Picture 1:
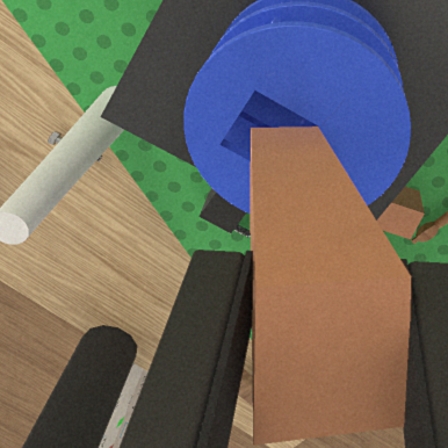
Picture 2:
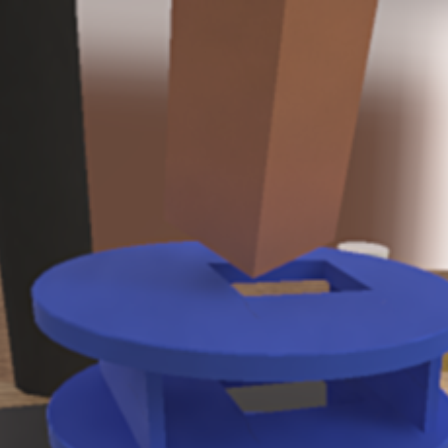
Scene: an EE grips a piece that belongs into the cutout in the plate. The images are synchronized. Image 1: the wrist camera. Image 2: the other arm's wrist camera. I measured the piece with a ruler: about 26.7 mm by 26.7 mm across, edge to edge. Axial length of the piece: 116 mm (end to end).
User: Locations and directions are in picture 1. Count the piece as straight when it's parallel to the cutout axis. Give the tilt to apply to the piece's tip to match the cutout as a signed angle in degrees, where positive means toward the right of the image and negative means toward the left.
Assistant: +7°
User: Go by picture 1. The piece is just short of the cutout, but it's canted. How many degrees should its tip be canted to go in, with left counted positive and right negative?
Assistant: -7°
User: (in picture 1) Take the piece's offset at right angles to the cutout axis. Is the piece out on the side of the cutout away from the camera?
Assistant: Yes
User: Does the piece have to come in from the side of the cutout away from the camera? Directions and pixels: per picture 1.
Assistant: Yes
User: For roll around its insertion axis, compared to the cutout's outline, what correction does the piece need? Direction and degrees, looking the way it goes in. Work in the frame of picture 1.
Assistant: Clockwise 30°
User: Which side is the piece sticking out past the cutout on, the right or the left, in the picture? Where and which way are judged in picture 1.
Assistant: right
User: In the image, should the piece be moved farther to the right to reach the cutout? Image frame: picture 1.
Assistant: No
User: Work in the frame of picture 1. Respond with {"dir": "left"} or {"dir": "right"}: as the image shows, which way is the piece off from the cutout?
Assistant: {"dir": "right"}
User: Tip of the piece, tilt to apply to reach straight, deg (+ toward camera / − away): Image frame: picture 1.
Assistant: 20°
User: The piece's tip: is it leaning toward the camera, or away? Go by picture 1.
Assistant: away
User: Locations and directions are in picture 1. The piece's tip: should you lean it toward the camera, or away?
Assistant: toward
